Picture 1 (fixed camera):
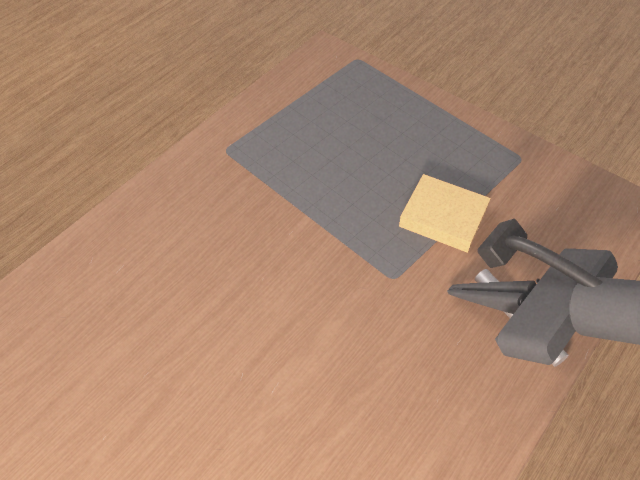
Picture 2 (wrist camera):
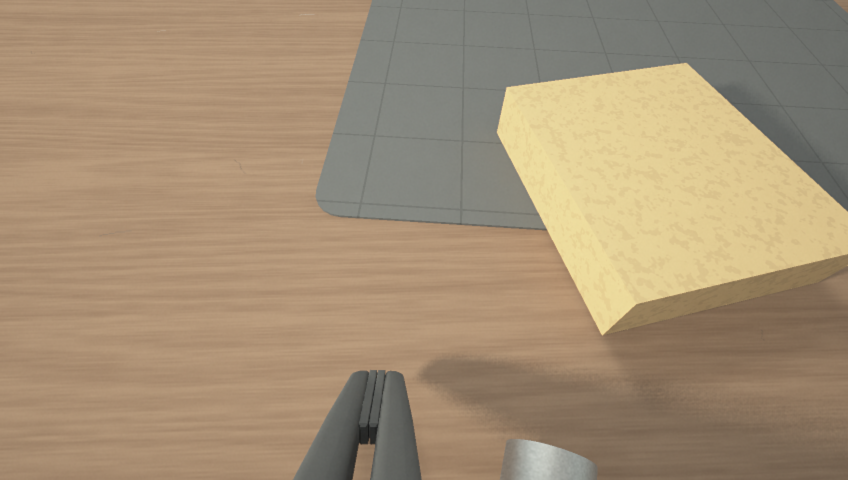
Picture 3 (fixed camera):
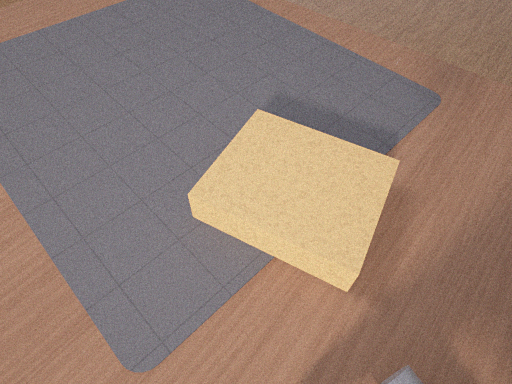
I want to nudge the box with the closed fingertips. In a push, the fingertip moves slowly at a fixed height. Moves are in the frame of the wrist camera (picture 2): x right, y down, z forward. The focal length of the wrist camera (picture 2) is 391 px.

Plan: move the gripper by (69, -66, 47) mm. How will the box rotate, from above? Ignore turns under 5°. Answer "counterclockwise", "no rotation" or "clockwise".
clockwise

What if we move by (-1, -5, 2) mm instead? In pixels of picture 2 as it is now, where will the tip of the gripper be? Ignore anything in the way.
(374, 356)
